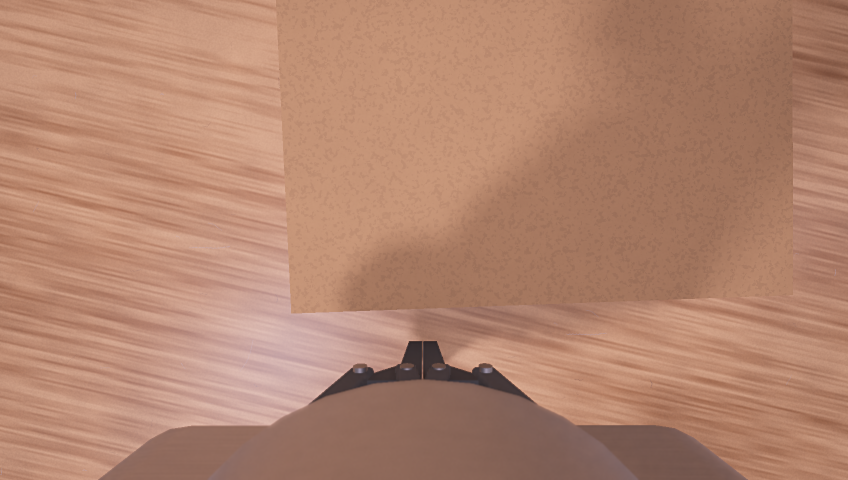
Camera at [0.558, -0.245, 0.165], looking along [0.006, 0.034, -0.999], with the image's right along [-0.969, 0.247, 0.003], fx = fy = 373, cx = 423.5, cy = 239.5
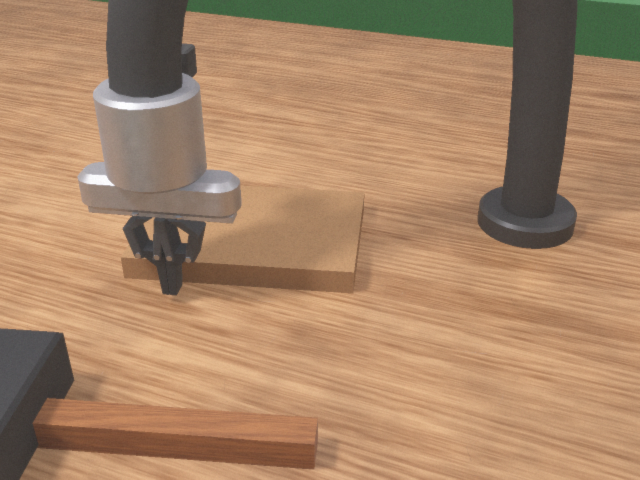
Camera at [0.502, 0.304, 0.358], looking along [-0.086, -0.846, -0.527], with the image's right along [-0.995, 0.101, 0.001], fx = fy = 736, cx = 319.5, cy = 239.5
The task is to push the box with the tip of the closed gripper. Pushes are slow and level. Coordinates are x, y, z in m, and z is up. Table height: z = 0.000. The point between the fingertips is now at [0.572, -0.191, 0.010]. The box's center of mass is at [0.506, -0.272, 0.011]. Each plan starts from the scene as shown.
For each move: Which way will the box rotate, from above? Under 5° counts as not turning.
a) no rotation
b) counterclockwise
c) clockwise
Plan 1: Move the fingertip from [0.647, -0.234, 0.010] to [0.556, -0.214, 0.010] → b
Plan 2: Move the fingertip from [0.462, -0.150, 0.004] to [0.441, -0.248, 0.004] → b
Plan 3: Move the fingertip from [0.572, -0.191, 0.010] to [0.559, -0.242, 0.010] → c
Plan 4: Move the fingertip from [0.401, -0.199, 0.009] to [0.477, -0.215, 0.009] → c
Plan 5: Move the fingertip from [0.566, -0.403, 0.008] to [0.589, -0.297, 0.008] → b
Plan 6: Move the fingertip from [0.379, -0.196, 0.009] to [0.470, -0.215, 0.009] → c
